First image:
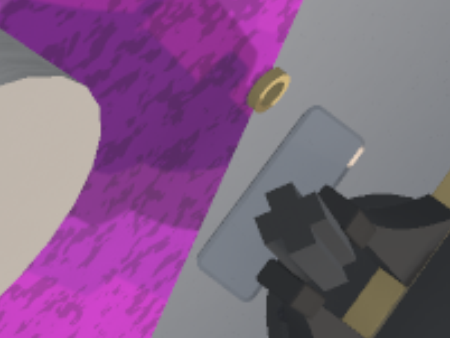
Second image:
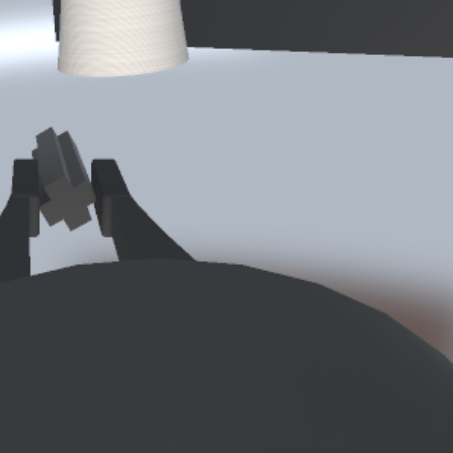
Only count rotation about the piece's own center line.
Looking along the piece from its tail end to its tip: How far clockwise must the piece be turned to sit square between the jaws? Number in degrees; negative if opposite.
31
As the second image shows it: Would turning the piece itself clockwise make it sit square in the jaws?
yes
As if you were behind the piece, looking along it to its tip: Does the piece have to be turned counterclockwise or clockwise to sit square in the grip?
clockwise
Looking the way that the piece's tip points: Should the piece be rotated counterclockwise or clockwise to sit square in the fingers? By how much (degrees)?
clockwise, 31°
